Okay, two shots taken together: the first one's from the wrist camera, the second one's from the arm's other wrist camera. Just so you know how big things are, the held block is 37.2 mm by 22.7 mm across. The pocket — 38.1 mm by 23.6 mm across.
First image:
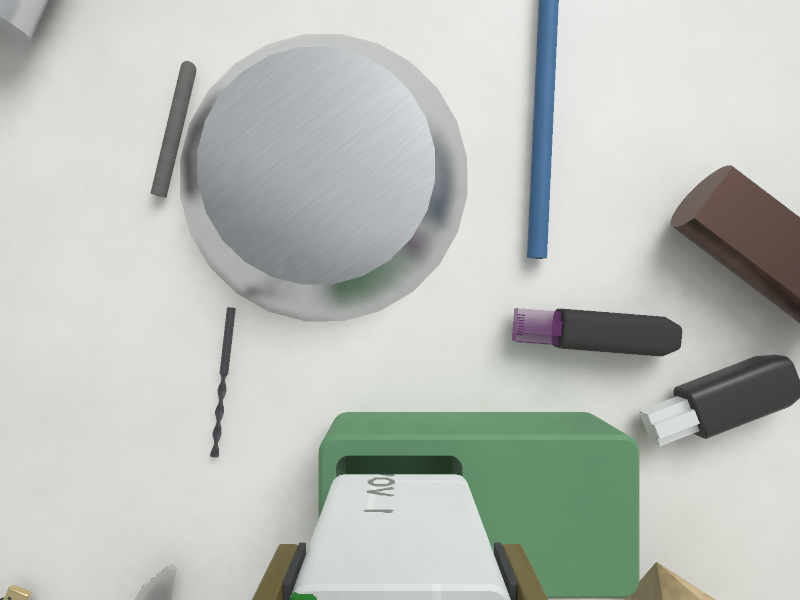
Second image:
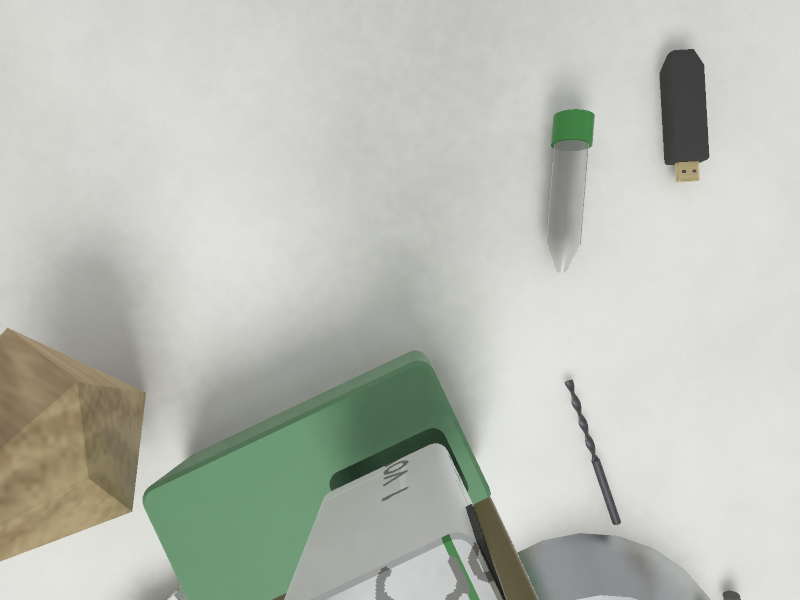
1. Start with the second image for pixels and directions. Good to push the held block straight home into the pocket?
Yes. It's lined up and straight, so slide it straight in.
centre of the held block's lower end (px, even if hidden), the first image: (399, 515)
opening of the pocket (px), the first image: (399, 494)
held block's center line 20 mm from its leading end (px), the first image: (399, 551)
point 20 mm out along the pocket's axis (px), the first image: (399, 523)
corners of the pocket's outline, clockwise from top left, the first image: (335, 455), (462, 455), (462, 533), (335, 533)
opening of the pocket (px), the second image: (398, 486)
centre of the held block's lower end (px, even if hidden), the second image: (397, 505)
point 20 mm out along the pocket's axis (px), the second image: (398, 513)
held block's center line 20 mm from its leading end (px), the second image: (397, 538)
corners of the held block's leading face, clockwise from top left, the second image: (322, 497), (440, 441), (473, 512), (355, 568)
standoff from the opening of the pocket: 14 mm
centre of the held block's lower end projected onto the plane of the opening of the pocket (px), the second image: (398, 485)
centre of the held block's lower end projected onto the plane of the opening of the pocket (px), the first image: (399, 495)
